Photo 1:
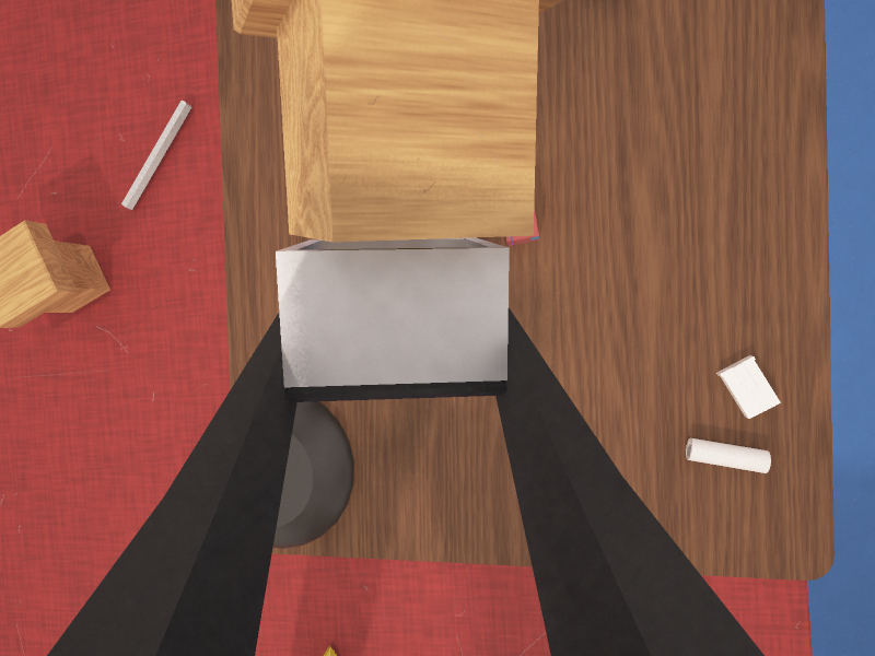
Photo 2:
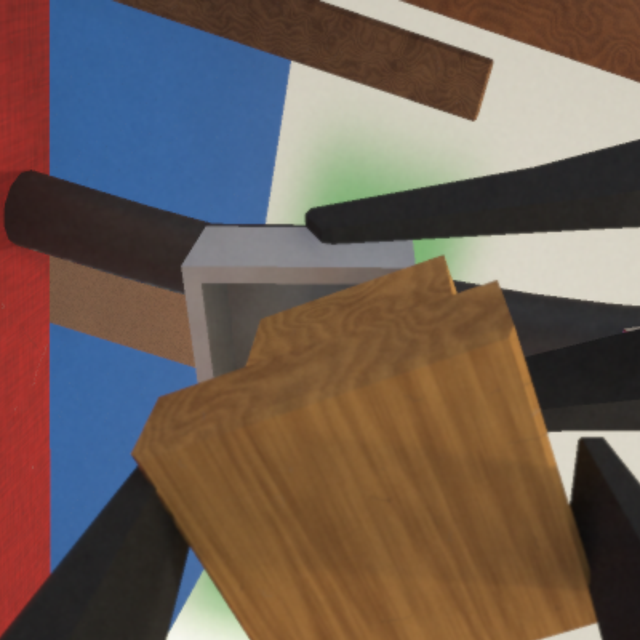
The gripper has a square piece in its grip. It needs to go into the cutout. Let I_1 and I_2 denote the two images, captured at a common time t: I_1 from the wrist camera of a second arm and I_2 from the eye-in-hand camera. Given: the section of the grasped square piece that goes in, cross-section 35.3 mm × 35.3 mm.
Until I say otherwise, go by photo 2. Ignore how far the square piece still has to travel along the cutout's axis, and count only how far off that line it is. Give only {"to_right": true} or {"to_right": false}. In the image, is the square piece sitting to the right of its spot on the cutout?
{"to_right": true}
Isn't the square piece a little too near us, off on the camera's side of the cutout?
Yes
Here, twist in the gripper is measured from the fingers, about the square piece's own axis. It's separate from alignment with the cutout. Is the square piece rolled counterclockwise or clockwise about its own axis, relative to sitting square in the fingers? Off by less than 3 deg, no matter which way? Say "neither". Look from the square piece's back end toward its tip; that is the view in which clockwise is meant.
counterclockwise
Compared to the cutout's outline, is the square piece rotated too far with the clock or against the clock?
against
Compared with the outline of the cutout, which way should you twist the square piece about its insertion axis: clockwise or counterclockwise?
Twist it clockwise.
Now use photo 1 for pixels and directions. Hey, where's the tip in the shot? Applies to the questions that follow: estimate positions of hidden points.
(401, 234)
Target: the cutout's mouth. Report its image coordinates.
(393, 243)
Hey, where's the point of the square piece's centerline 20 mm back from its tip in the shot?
(399, 123)
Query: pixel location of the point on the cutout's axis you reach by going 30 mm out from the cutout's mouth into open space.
(390, 95)
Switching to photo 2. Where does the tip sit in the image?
(385, 371)
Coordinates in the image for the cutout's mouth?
(306, 372)
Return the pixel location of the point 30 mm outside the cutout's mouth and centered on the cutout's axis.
(292, 451)
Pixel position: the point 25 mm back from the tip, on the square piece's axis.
(387, 435)
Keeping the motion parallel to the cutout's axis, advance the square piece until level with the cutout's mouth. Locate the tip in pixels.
(385, 365)
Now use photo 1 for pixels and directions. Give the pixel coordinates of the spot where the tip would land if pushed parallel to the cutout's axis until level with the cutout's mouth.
(401, 247)
